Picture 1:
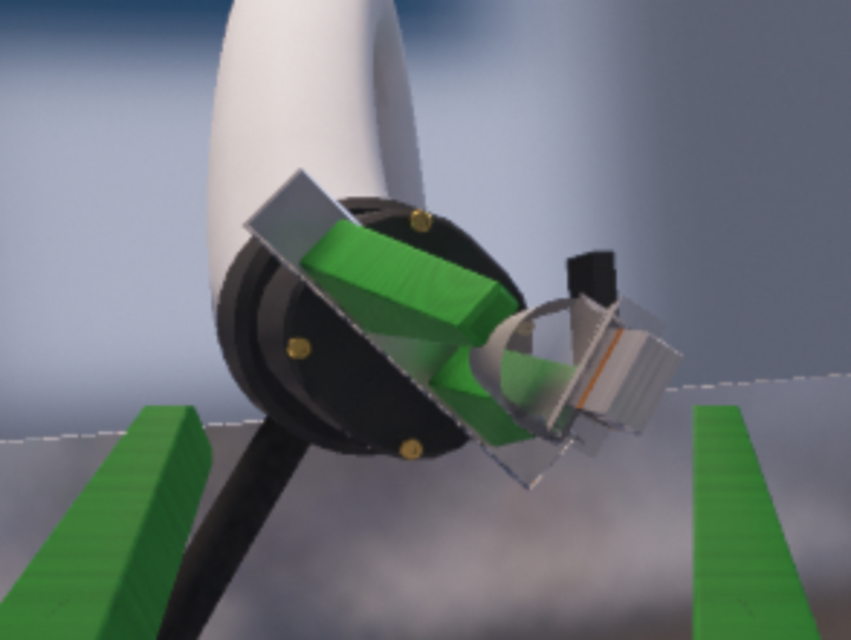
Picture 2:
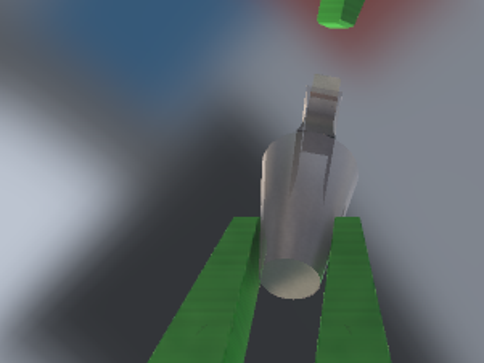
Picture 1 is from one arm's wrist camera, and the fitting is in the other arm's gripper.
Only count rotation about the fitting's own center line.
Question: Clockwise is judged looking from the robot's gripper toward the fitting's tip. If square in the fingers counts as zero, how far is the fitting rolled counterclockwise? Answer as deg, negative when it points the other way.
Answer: -13
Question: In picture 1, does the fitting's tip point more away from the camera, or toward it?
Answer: Toward
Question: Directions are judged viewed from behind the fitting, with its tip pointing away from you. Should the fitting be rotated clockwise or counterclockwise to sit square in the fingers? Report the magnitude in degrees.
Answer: 13° counterclockwise
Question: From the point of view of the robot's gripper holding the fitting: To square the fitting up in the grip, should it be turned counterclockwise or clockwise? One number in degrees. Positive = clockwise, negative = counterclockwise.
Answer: -13
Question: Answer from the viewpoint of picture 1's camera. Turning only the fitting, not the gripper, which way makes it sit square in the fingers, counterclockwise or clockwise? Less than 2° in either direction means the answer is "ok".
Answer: Clockwise
